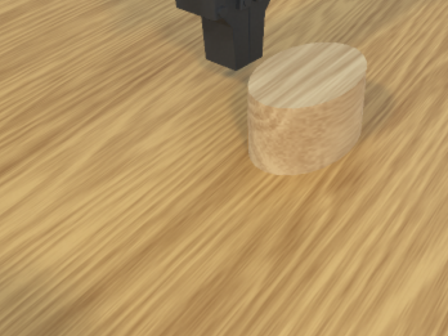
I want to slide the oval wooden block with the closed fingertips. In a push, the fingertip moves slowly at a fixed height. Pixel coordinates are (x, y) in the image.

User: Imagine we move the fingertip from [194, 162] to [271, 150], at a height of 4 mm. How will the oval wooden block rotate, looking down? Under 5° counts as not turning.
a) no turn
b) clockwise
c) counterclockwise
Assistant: c
